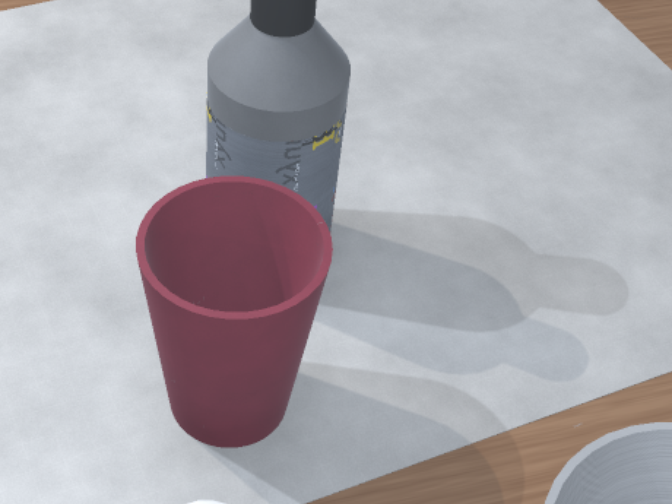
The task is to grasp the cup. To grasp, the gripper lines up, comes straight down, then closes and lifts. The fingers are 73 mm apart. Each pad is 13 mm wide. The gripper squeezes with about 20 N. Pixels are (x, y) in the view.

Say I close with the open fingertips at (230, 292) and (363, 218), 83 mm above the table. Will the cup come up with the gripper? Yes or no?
Yes
